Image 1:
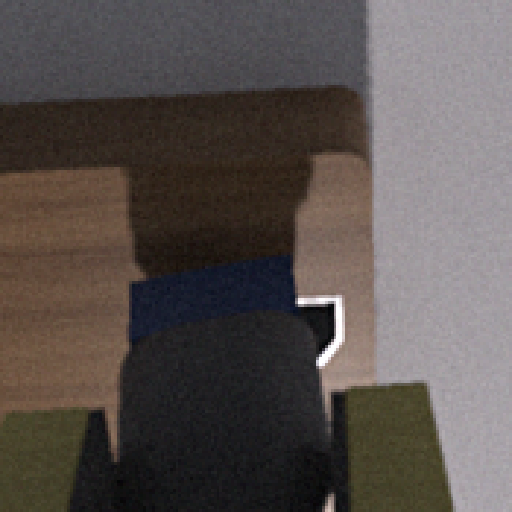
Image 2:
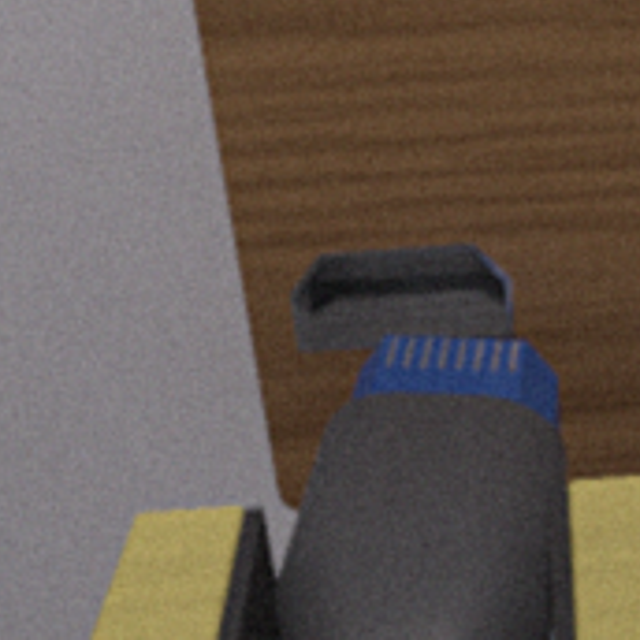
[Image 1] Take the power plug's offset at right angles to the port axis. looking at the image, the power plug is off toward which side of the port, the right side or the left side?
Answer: the left side
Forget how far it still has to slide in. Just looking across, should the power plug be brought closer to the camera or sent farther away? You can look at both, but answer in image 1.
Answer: farther away
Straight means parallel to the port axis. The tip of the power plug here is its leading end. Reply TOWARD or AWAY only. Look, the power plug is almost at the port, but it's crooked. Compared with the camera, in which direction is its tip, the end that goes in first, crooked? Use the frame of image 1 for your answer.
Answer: TOWARD
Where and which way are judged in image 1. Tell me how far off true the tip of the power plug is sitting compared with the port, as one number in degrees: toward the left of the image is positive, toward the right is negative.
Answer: 7.8°
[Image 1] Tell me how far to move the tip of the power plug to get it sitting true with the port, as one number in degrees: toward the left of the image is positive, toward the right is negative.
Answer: -7.8°
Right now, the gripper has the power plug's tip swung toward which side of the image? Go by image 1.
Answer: Left
